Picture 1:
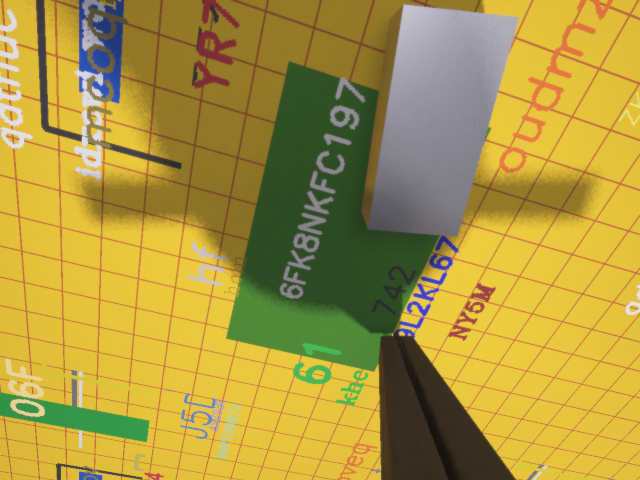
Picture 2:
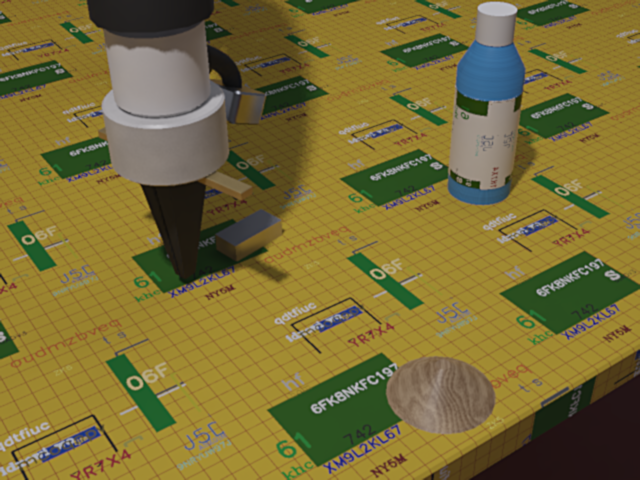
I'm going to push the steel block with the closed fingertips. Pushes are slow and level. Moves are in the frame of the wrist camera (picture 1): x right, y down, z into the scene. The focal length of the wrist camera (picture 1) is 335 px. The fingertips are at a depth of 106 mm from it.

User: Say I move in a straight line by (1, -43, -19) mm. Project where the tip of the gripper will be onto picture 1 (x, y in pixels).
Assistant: (415, 202)

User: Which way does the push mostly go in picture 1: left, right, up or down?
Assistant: up

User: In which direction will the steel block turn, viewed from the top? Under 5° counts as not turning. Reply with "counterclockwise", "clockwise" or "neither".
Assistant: neither

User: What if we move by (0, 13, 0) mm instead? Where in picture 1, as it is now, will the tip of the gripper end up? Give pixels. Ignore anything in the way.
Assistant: (394, 388)

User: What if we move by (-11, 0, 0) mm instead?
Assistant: (359, 346)

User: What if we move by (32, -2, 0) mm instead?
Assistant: (496, 339)

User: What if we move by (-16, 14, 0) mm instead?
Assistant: (343, 389)
